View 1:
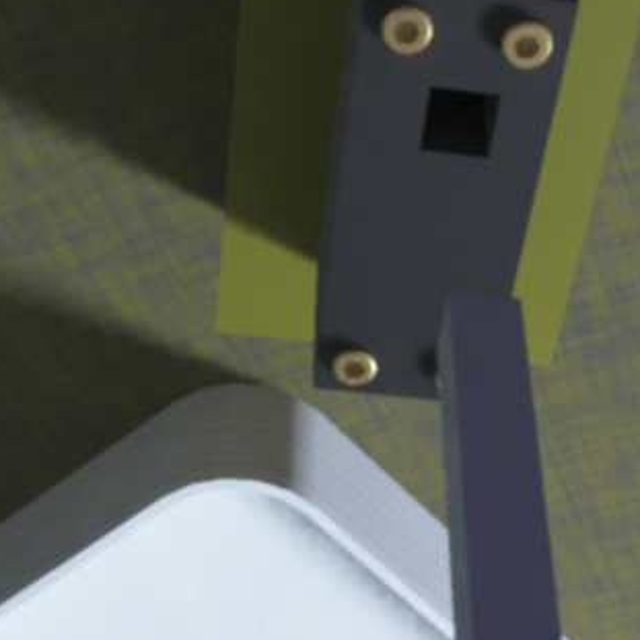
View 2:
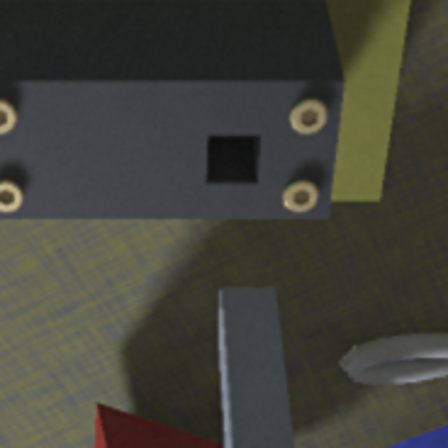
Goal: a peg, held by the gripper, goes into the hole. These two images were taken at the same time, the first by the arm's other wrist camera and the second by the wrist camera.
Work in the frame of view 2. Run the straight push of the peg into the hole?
Yes. It's lined up and straight, so guide it straight in.
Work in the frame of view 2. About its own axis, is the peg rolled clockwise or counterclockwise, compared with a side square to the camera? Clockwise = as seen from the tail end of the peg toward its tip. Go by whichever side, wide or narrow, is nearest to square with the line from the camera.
clockwise
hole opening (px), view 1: (459,123)
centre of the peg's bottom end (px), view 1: (478,324)
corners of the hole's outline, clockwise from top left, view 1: (430,86), (501,94), (488,158), (419,150)
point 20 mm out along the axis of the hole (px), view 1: (466,209)
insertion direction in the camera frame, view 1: [0.00, -0.72, 0.69]
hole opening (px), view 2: (233,160)
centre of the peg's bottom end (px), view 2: (246,309)
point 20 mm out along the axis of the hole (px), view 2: (238,223)
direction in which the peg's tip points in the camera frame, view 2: [0.00, -0.73, 0.69]
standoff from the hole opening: 43 mm
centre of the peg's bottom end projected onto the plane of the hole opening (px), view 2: (233,162)
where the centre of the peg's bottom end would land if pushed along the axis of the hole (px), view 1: (463,123)
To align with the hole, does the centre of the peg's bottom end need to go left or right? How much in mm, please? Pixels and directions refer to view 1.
0 mm
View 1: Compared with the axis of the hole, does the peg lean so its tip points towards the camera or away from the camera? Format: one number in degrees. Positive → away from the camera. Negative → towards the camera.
0
